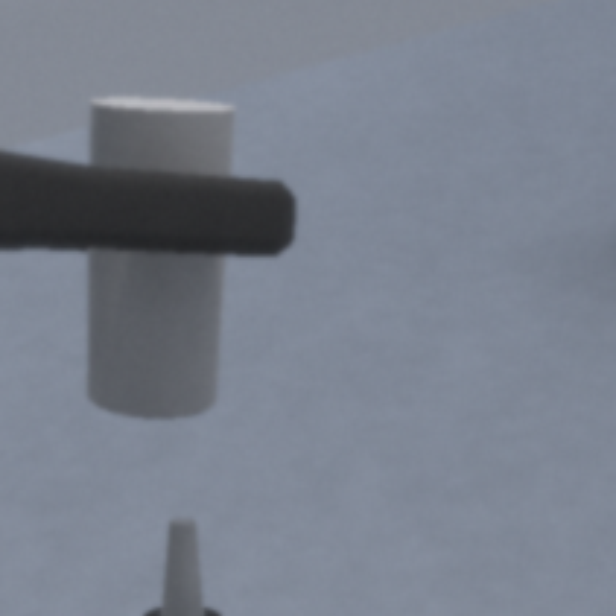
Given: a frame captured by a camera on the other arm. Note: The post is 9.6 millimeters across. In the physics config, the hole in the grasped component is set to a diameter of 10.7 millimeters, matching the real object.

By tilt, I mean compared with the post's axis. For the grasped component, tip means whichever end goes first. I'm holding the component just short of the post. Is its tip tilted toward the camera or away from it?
Away from the camera.
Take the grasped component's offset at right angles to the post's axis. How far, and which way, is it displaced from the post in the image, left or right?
3.2 mm left
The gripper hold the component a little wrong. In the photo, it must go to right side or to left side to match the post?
Right side
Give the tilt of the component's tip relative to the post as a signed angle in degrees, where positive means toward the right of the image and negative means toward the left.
-2°
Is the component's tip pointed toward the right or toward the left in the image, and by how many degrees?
Toward the left, 2°
